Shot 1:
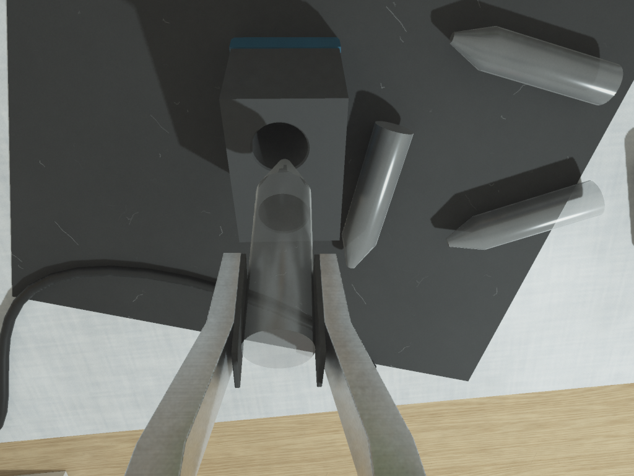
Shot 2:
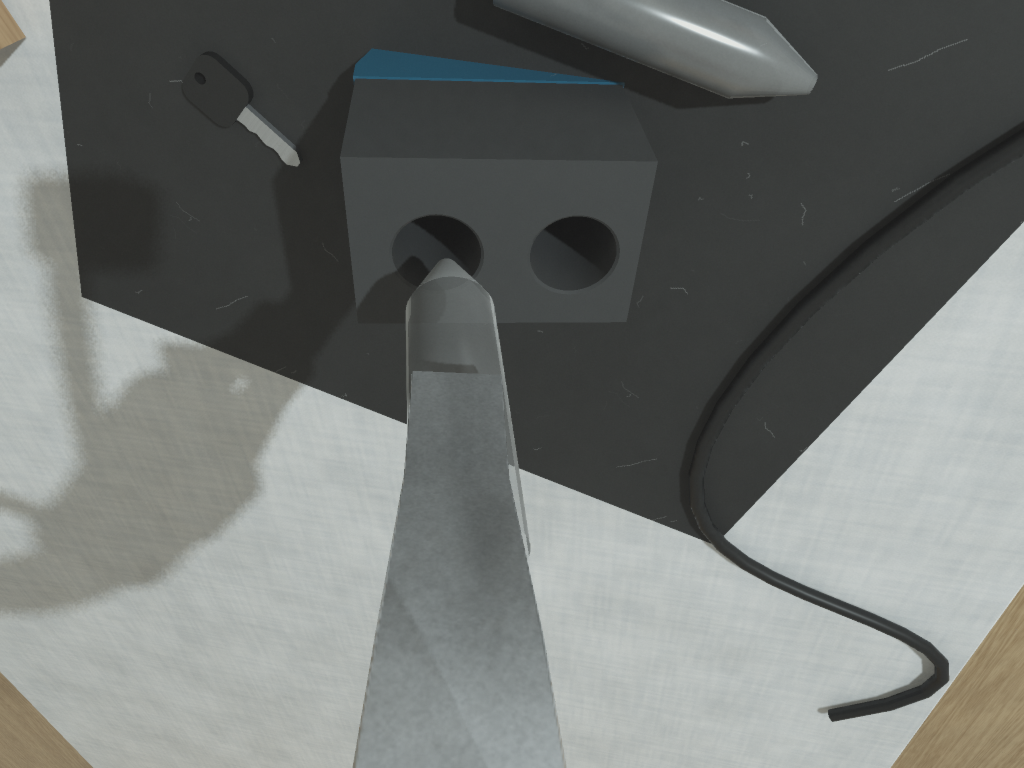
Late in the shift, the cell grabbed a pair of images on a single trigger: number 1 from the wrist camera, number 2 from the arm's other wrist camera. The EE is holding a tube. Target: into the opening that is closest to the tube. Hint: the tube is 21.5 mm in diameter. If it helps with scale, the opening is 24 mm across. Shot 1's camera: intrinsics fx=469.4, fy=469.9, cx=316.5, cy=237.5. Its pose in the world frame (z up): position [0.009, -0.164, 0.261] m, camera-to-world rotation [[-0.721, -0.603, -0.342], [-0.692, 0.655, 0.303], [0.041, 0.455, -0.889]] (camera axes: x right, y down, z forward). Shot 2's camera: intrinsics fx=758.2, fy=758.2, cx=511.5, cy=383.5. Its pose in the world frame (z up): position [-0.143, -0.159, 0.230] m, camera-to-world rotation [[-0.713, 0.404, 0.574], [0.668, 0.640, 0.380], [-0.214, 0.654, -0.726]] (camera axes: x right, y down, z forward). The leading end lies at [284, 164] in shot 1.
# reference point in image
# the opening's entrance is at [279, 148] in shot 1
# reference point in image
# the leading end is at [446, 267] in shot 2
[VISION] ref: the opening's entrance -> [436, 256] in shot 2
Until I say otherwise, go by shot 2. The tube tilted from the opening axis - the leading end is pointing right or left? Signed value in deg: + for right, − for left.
-2

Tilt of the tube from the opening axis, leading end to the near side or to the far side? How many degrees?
1° to the near side

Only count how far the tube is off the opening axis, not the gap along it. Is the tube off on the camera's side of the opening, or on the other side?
the camera's side

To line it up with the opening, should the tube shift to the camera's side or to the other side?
the other side
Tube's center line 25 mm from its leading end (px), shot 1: [283, 203]
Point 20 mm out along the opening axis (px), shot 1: [279, 176]
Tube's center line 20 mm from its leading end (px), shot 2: [450, 314]
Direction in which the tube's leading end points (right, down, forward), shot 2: [-0.11, -0.69, 0.72]
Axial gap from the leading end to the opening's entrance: 0.8 cm
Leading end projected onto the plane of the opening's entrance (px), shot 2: [446, 249]
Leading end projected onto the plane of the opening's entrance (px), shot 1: [284, 153]

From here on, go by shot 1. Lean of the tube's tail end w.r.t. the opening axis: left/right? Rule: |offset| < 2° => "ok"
ok
